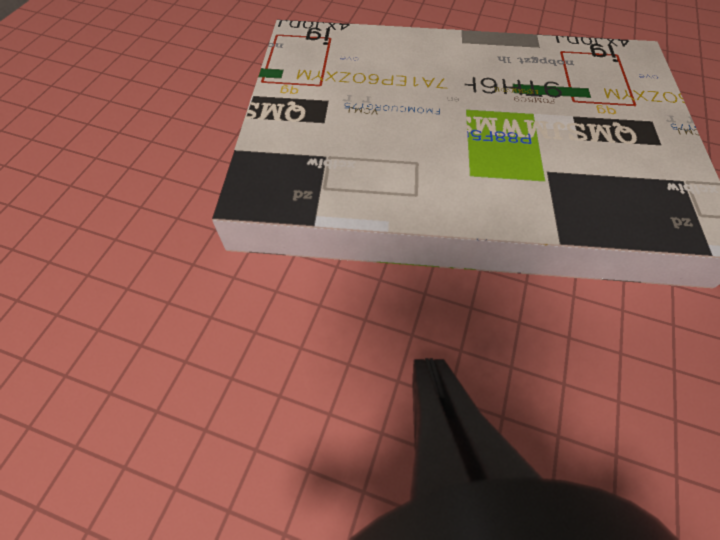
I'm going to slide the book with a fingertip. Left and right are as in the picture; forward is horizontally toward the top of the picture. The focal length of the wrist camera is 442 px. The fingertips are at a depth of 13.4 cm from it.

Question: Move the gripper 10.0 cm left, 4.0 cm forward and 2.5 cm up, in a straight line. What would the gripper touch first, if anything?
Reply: Nothing

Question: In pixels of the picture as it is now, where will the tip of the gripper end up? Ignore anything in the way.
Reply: (97, 213)
